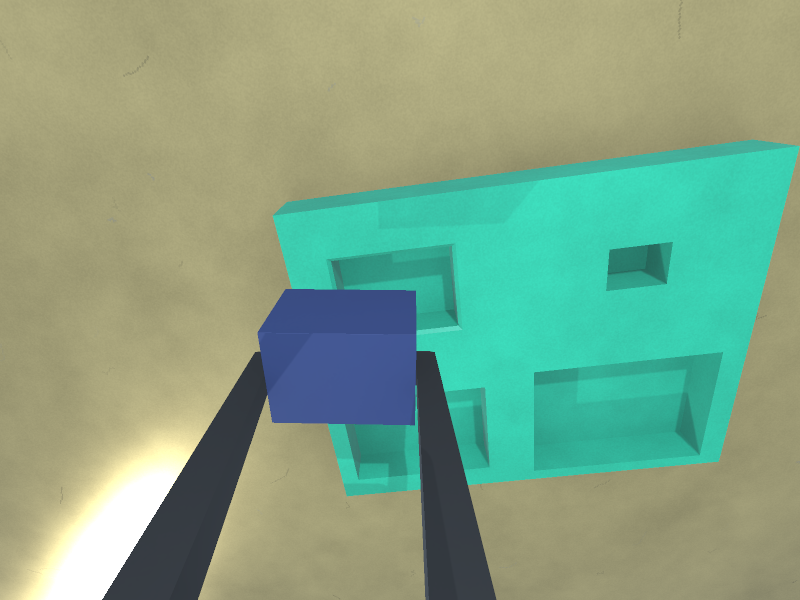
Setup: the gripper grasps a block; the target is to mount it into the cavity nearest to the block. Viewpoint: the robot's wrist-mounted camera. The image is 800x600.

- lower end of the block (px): [352, 330]
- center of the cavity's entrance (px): [396, 296]
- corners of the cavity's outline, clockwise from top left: [330, 262], [452, 247], [458, 327], [347, 340]
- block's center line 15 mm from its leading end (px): [346, 356]
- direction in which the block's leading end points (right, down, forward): [0.03, -0.43, 0.90]
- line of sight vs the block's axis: 31°
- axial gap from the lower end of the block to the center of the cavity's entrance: 23 mm
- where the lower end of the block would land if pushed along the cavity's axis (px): [358, 300]
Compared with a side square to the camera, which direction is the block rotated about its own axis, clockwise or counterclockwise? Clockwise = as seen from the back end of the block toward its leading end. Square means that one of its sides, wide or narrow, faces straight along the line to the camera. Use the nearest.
counterclockwise
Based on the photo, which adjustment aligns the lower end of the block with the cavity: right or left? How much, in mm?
14 mm right
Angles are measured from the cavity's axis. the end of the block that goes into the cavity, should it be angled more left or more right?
left
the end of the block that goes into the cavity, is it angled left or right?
right
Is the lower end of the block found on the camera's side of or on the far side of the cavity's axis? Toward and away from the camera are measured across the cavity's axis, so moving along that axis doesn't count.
far side
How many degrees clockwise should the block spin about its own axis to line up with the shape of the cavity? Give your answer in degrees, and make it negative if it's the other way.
-8
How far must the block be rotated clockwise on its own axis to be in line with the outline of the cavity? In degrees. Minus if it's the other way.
-8
